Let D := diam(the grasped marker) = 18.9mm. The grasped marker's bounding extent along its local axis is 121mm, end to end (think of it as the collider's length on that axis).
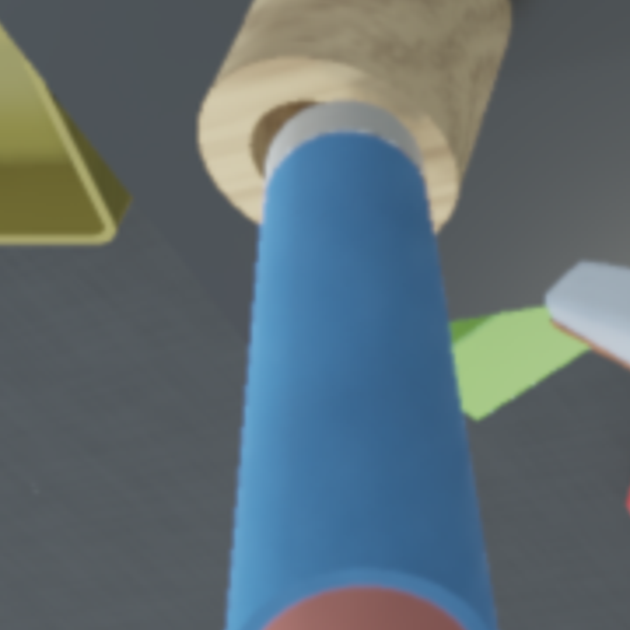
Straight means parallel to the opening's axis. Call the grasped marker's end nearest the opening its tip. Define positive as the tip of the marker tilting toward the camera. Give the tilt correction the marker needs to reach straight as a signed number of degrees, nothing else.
28

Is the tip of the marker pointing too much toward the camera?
No

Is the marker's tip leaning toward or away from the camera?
It's leaning away from the camera.

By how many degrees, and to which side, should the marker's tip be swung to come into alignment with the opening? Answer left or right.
8 degrees, right

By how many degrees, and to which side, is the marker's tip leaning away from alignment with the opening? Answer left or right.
8 degrees, left

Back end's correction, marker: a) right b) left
b

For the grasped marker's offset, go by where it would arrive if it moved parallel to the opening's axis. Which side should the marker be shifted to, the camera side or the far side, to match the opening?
The far side, 5.1 mm.

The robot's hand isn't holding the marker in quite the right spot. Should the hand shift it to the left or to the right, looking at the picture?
It should shift it to the left.

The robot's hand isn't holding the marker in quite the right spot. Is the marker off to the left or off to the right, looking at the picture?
It's off to the right.

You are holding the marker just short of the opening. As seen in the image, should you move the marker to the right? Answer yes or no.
No
